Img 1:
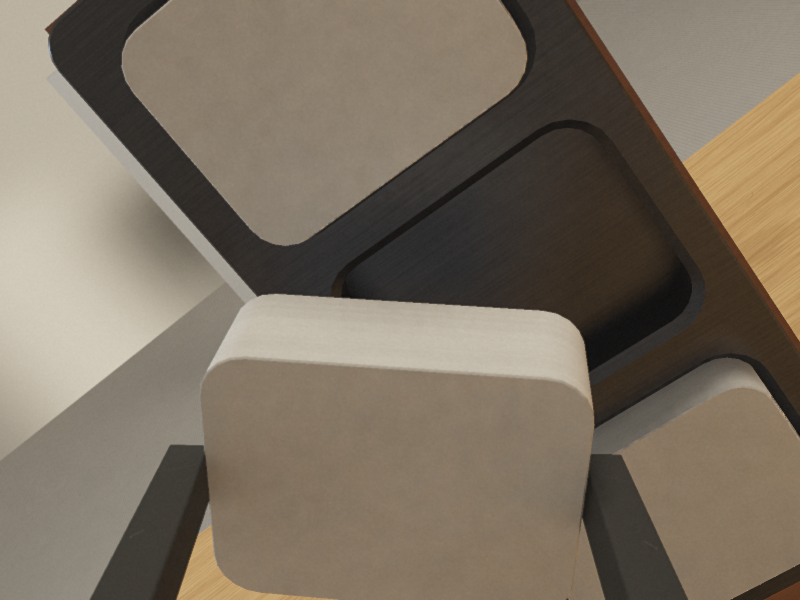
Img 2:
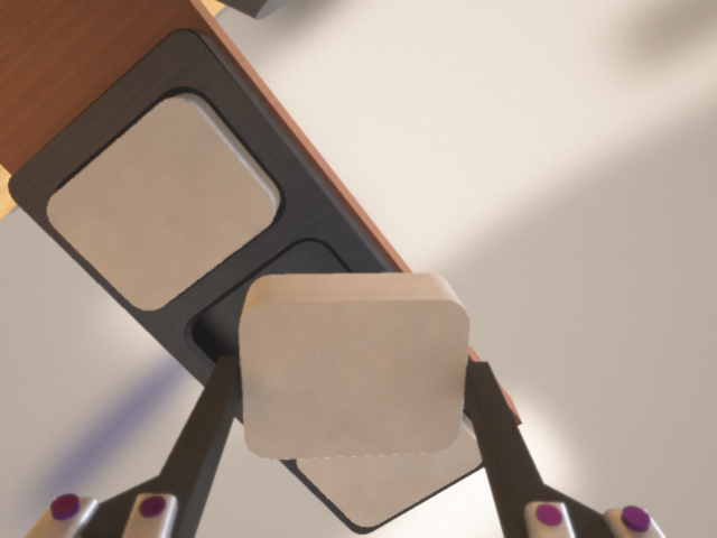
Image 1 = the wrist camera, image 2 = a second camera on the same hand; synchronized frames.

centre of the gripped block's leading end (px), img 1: (405, 419)
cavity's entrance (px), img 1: (516, 298)
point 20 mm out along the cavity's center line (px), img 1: (525, 344)
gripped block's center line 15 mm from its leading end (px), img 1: (395, 472)
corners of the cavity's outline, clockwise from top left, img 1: (323, 292), (579, 113), (710, 303), (462, 455)
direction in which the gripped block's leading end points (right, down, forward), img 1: [0.10, -0.45, 0.89]
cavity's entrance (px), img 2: (289, 334)
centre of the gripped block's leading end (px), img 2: (349, 346)
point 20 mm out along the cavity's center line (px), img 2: (283, 365)
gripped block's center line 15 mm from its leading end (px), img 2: (353, 372)
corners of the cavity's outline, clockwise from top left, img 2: (179, 333), (313, 234), (397, 335), (267, 421)
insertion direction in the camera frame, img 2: [-0.02, -0.37, 0.93]
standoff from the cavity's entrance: 28 mm
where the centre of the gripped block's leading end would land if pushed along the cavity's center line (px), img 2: (349, 305)
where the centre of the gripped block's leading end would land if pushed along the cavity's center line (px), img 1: (408, 346)
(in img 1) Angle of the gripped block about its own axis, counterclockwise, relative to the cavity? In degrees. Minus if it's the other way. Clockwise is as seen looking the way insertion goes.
-38
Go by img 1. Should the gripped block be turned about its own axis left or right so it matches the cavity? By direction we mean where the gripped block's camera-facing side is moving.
left
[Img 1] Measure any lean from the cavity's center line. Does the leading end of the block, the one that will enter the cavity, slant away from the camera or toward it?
toward
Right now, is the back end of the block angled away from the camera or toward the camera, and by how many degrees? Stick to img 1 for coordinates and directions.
Away from the camera, 3 degrees
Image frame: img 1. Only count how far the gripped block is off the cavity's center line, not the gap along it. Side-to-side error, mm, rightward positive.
-22 mm
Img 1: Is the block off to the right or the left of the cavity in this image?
The left
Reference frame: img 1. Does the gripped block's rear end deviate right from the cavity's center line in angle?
no
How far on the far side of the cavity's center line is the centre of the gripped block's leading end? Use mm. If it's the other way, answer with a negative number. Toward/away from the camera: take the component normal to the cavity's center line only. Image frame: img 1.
9
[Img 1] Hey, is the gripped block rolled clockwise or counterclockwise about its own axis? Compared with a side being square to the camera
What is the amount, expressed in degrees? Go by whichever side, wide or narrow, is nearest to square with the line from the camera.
7 degrees counterclockwise
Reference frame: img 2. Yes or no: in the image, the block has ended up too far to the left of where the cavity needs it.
No
